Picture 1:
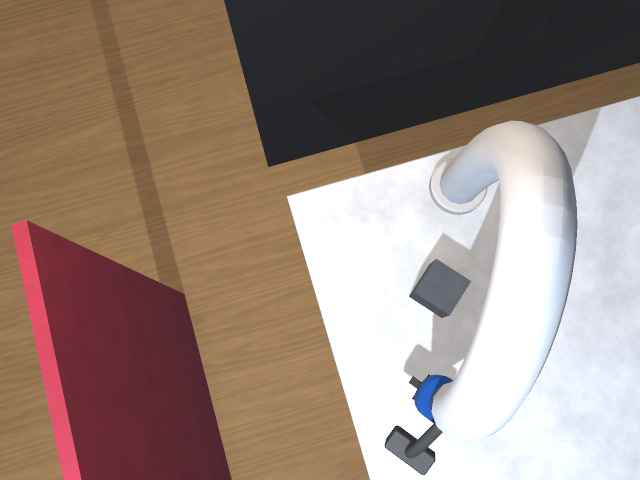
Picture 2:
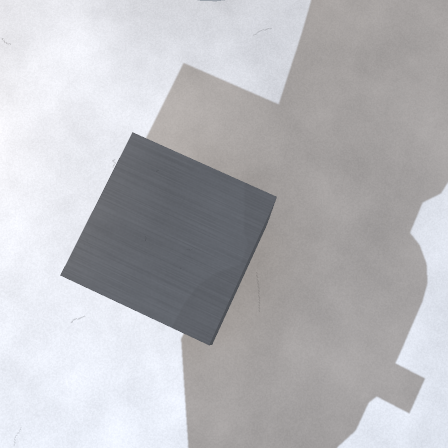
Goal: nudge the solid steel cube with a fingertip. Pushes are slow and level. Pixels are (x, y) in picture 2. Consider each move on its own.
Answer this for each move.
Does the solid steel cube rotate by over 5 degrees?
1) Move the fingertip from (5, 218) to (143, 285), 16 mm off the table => Yes
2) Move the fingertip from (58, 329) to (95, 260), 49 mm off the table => Yes
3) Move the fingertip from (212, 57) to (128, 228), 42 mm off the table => Yes
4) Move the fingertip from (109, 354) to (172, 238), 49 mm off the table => No
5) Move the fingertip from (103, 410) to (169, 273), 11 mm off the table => No
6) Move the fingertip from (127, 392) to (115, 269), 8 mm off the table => Yes
